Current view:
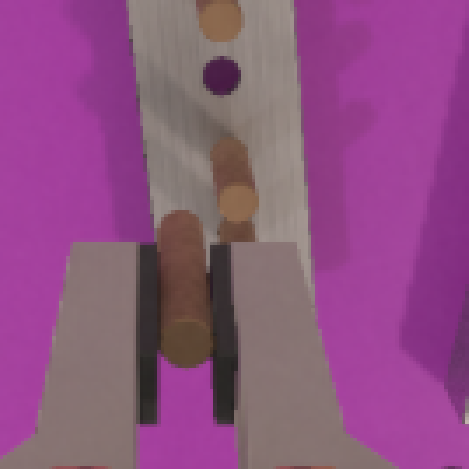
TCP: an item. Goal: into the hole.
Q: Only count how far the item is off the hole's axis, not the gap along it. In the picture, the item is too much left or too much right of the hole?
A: Too much left
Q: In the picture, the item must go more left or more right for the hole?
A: More right
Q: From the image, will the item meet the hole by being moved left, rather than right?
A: No
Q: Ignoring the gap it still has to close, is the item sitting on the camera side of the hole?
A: No
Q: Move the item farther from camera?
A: No
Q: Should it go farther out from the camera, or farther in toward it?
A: Farther in toward the camera, 12.3 mm.
